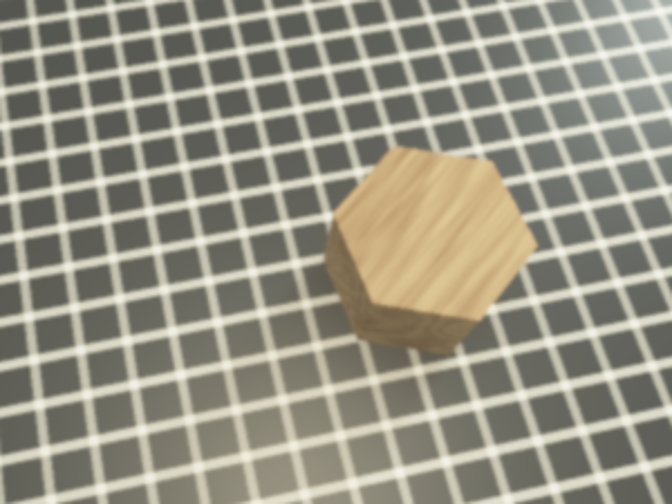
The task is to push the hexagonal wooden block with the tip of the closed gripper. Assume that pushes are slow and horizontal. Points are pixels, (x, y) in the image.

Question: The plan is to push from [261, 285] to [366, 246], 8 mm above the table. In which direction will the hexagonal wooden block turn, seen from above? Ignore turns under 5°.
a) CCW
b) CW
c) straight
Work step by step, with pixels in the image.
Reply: In the image, it goes mostly right.
The center of mass is at [422, 253]. Projected to the push's height, it's at [416, 265].
The push's line passes above the center of mass.
Pushing right, above the center of mass, turns it clockwise.
Answer: b
